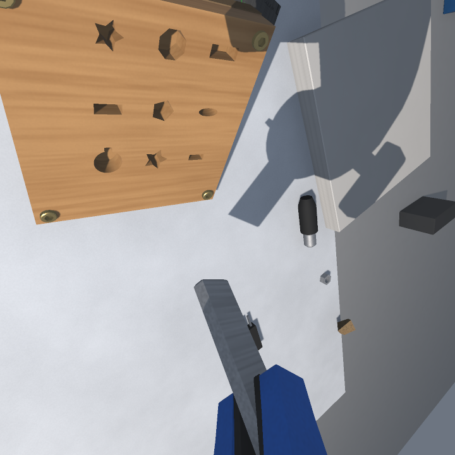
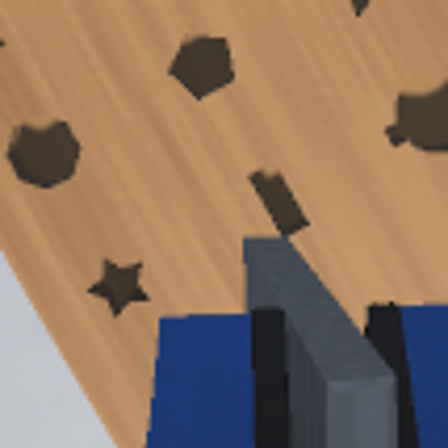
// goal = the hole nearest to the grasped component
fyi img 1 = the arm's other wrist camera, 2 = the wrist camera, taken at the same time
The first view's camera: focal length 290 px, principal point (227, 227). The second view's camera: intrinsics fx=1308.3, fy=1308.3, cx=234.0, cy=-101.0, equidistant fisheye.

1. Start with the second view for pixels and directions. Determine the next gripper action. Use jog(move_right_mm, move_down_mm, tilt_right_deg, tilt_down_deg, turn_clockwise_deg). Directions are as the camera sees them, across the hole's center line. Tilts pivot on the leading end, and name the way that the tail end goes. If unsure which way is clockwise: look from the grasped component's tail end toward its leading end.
jog(4.2, 3.8, -5, 0, -27)
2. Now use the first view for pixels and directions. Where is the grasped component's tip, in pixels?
(210, 281)
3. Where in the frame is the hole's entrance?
(108, 109)
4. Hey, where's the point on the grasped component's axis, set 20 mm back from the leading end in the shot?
(244, 364)
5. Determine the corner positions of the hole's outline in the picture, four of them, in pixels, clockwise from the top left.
(93, 103), (122, 104), (122, 114), (93, 114)
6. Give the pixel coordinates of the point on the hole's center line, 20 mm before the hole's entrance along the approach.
(122, 142)
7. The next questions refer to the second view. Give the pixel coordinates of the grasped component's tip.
(265, 293)
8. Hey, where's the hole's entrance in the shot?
(278, 200)
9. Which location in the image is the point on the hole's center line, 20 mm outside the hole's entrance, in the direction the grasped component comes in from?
(285, 223)
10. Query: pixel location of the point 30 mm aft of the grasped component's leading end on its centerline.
(329, 409)
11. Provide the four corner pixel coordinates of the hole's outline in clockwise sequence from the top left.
(247, 175), (274, 161), (310, 224), (283, 239)
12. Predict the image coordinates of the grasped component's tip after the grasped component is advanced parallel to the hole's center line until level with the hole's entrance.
(247, 173)
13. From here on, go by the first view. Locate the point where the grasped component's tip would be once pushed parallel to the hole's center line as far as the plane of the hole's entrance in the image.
(123, 105)
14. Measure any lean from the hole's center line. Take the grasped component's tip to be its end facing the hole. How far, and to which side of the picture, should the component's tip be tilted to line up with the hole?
4° to the left
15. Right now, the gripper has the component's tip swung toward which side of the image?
Right
